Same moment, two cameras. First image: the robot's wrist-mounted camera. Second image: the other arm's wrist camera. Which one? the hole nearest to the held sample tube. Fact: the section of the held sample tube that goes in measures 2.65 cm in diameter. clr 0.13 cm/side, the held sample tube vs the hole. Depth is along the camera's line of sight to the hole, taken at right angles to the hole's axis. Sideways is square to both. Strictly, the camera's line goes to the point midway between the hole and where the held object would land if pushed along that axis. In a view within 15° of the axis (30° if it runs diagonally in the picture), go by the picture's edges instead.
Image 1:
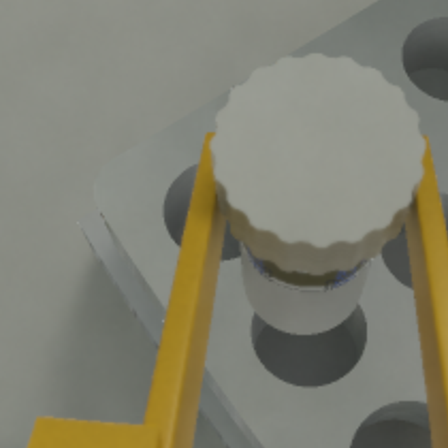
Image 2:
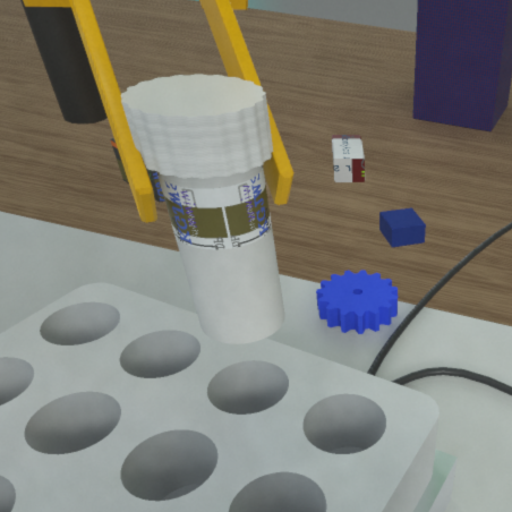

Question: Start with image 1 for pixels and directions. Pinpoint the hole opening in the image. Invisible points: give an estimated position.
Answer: (309, 330)
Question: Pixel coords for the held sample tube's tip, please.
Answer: (303, 278)
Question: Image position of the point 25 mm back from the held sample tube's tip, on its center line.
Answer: (307, 240)
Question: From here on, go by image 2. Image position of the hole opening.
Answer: (248, 386)
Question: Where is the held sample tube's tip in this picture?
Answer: (243, 321)
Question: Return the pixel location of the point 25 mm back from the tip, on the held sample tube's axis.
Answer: (229, 252)
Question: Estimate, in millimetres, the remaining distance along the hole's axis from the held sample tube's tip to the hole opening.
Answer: 31.6 mm
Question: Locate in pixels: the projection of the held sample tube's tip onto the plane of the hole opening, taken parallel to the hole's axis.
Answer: (258, 390)
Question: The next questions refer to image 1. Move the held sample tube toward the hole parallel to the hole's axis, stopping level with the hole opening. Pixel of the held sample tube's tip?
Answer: (299, 315)
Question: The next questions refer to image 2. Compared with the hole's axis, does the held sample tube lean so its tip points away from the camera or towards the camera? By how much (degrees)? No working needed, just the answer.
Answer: 0°
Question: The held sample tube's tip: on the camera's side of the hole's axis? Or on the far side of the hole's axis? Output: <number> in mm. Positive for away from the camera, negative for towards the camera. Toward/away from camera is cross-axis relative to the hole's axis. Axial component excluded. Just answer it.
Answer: -3.5
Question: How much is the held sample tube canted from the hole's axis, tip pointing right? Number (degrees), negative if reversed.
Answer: 0
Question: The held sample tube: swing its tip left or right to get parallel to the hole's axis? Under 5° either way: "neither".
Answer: neither
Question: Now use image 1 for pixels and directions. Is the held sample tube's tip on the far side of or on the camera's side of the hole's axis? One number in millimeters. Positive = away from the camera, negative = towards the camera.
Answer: 3.6
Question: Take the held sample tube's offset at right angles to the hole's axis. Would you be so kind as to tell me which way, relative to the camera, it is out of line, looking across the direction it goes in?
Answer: Away from the camera
